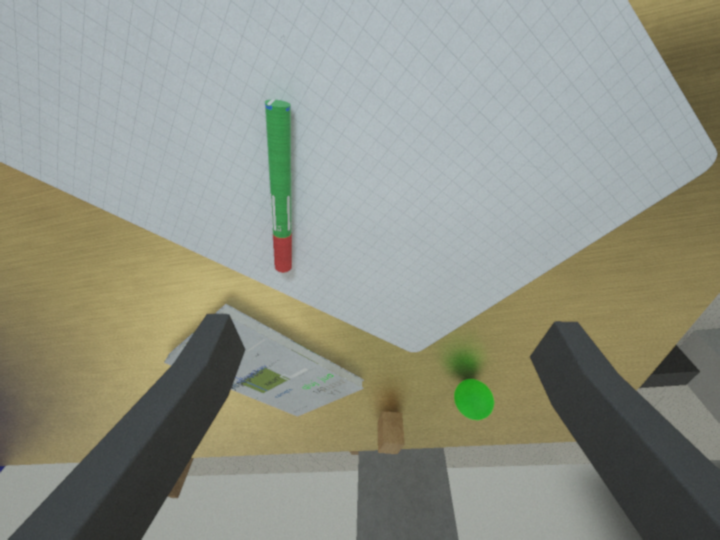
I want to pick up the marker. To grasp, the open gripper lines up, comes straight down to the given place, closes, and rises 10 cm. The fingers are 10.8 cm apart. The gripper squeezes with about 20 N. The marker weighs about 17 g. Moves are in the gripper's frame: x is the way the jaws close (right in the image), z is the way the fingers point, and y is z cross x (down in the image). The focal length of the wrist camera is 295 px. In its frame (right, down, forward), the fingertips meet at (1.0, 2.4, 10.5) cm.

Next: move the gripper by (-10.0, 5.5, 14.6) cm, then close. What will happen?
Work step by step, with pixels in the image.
Open fingertips: (197, 228) and (322, 231)
Their height above the table: 0.7 cm
Way in: clear.
The fingers overlap it by 0.9 cm from their tips.
Width at the pads: 2.2 cm
Once gripped, the pads press on it head-on.
Weight: about 17 g
Center of mass: (281, 201), 2.8 cm horizontally from the middle of where it's gripped
The pads can hold that.
Answer: It's held firmly, and lifts cleanly.
